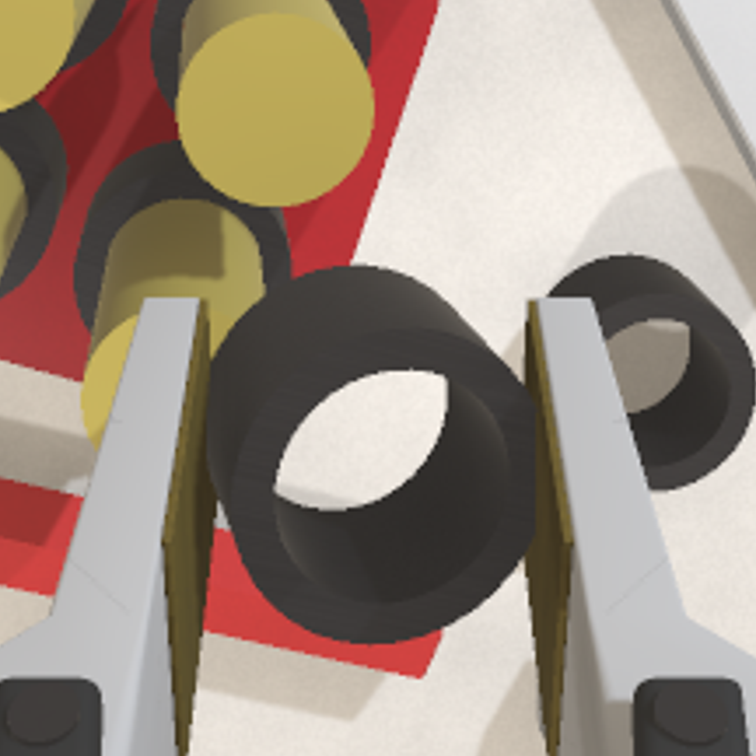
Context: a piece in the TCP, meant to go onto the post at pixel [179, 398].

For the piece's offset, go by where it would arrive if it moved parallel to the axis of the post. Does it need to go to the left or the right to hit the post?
left

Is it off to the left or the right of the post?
right

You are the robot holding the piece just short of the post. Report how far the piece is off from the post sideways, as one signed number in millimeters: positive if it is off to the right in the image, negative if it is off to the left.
+15.9 mm

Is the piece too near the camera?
Yes

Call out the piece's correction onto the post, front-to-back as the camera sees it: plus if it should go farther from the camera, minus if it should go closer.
+2.5 mm

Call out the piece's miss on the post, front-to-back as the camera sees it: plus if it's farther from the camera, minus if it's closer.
-2.5 mm

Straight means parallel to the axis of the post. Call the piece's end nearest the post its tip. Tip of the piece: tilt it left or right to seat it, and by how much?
Right by 9°

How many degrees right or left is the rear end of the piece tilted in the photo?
9° right.

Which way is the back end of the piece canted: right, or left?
It's canted right.
